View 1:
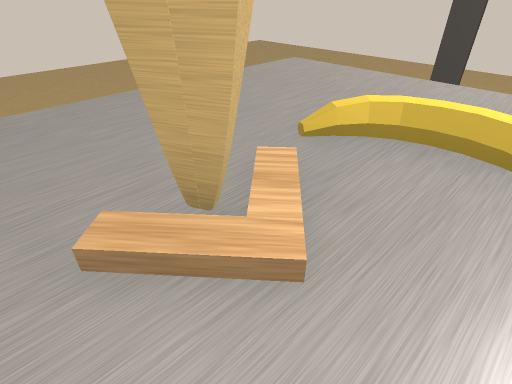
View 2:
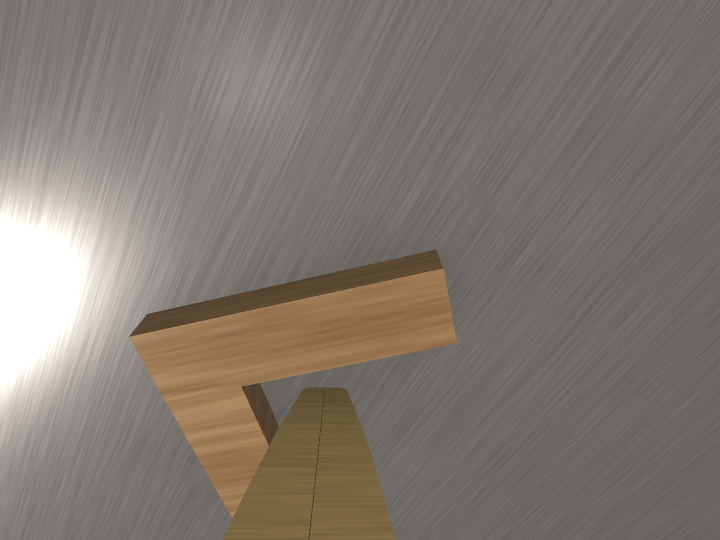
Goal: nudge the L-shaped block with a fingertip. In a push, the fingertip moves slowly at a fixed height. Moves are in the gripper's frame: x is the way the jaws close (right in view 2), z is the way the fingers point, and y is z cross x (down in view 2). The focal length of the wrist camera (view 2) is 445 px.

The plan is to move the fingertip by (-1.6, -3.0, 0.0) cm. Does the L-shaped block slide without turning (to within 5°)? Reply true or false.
false

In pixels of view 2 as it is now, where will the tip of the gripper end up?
(265, 311)

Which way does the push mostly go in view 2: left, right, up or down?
up
